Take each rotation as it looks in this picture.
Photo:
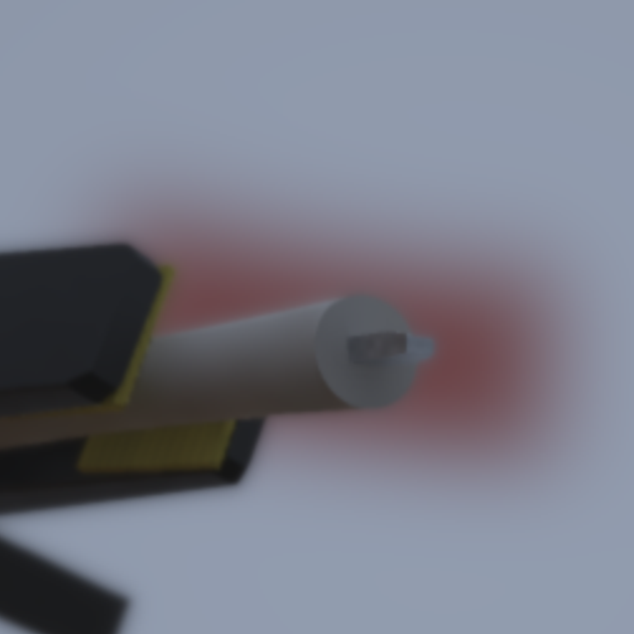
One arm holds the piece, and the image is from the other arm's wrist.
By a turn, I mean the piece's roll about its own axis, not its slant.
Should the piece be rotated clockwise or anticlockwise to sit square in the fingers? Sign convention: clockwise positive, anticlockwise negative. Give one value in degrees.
+25.1
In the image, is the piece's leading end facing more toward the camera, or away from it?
Toward
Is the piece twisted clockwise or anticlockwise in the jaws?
Anticlockwise
